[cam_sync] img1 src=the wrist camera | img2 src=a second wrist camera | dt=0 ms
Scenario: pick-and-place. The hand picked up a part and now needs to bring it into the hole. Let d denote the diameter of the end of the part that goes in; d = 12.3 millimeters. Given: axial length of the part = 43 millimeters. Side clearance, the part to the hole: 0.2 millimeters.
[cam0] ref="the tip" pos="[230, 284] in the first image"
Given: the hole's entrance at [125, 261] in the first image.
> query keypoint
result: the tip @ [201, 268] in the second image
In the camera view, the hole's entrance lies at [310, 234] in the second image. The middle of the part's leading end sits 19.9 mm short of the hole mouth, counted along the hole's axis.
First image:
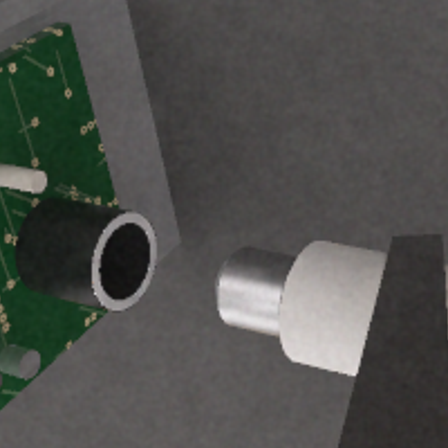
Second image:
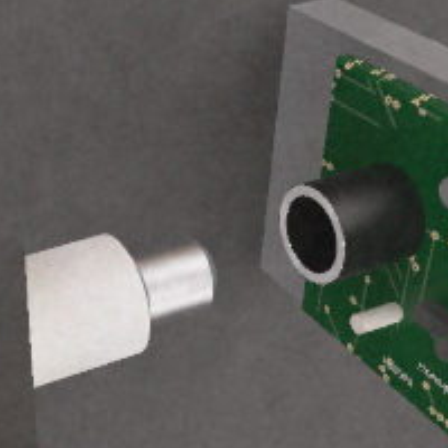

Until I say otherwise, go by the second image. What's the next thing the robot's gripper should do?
It's lined up and straight, so slide it straight in.
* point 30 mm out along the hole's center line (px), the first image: [288, 297]
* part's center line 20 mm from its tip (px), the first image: [347, 309]
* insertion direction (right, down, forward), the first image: [-0.92, -0.18, 0.35]
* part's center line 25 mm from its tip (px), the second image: [50, 314]
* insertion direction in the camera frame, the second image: [0.92, -0.26, 0.29]
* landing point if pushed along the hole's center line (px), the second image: [311, 235]
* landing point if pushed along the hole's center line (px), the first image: [125, 260]
